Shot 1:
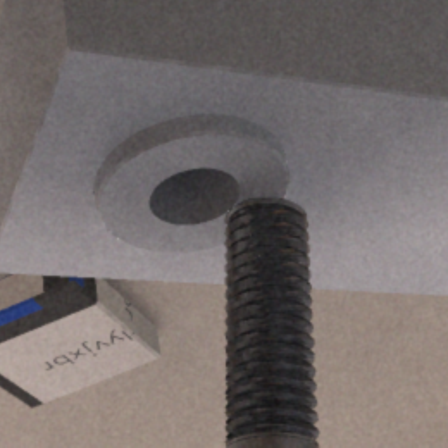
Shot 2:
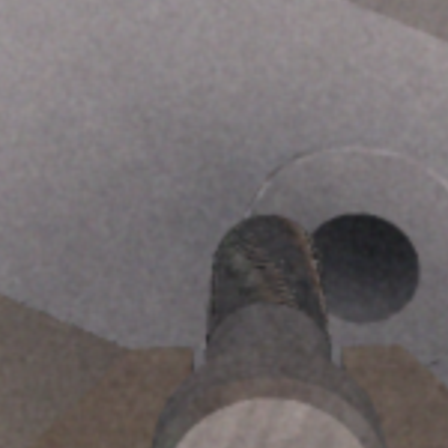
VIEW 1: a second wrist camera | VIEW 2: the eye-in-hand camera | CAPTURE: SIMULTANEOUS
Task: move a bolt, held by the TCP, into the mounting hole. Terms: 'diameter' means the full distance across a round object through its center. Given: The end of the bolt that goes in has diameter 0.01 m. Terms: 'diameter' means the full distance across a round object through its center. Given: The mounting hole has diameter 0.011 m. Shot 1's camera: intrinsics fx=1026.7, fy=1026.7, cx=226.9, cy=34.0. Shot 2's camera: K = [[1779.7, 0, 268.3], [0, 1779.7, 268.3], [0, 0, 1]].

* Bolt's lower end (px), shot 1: (266, 216)
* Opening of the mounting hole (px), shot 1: (194, 197)
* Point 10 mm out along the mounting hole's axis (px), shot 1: (209, 268)
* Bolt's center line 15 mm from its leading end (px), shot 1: (269, 337)
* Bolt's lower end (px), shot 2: (267, 265)
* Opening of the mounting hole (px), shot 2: (360, 268)
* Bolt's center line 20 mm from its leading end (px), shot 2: (267, 335)
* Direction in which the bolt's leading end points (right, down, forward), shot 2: [0.00, -0.28, 0.96]
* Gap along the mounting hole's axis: 3.3 mm
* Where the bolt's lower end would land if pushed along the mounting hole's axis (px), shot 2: (273, 251)
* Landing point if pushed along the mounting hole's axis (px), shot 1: (260, 193)

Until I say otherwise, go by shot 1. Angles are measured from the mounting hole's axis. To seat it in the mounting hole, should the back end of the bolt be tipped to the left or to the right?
right

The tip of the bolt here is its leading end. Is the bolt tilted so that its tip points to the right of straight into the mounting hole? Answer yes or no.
yes

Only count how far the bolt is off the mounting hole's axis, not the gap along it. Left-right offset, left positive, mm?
-7.8 mm

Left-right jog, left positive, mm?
7.8 mm

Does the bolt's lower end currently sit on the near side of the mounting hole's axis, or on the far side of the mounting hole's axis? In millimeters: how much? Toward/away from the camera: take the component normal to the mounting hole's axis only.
2.3 mm to the far side

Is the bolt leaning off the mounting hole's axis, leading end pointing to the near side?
Yes

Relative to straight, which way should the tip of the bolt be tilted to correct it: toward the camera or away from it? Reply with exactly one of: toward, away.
away

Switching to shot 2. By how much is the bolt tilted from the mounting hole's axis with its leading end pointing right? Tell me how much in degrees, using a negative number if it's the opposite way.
-7

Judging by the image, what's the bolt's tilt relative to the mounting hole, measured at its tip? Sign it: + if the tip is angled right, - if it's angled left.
-7°
